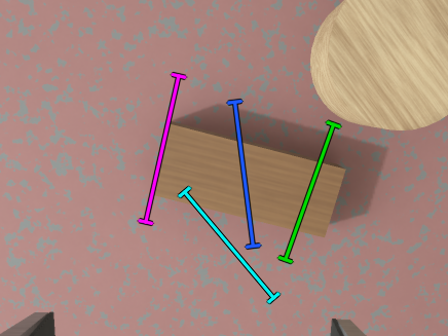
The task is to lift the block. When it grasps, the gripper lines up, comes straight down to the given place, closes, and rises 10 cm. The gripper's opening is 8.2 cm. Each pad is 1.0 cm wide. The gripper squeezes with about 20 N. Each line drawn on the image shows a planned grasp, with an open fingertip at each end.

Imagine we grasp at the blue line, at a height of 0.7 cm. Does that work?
Yes.
